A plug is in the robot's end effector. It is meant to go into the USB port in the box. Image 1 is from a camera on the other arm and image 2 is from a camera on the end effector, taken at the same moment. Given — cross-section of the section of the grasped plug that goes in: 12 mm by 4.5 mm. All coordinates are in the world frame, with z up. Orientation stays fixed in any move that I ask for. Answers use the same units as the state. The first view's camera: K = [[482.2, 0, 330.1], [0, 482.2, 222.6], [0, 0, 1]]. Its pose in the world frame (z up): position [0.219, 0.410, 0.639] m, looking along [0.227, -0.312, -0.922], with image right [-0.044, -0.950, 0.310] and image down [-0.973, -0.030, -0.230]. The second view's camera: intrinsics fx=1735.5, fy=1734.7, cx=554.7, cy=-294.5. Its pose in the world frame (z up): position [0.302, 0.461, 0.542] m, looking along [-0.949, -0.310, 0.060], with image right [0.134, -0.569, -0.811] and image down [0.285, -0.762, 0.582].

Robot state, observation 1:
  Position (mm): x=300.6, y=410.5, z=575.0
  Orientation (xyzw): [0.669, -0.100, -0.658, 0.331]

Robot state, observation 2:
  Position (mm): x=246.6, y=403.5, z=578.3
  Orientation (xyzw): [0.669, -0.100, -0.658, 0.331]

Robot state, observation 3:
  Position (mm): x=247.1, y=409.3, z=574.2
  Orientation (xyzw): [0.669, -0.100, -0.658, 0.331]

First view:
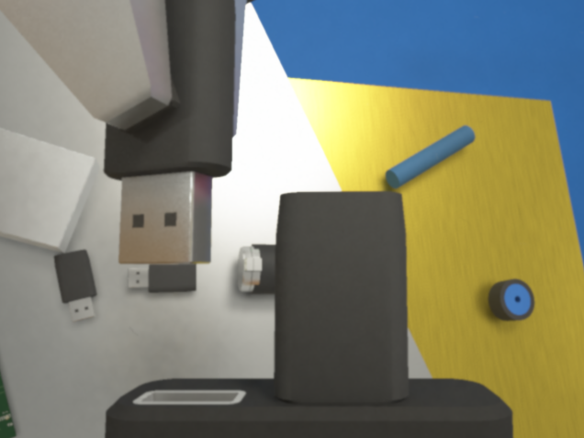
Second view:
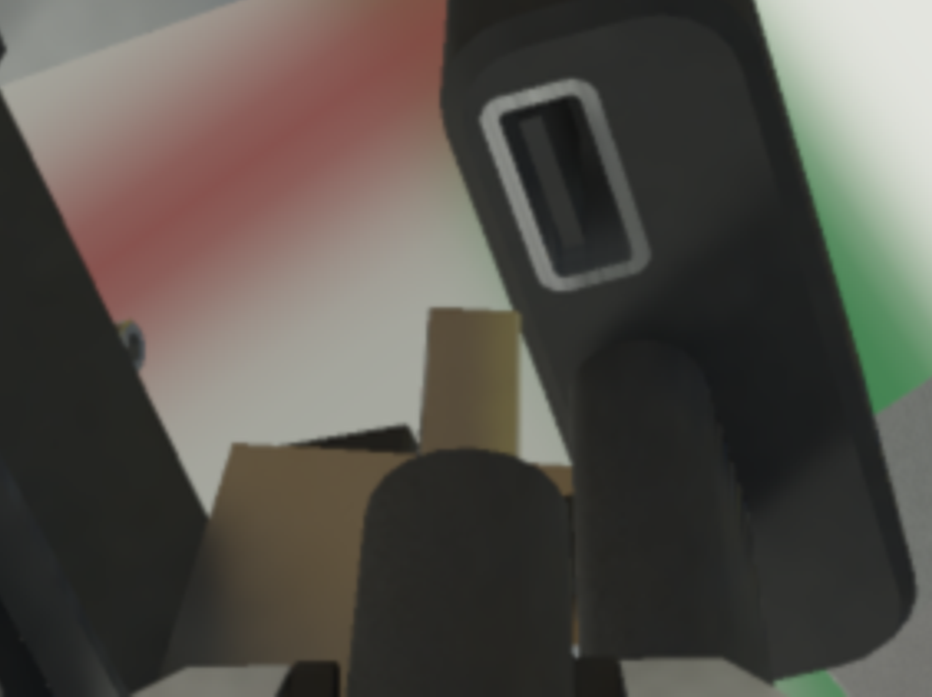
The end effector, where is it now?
x=247.1, y=409.3, z=574.2
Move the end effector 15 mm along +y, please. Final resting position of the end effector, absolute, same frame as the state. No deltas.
x=247.1, y=424.3, z=574.2
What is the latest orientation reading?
[0.669, -0.100, -0.658, 0.331]
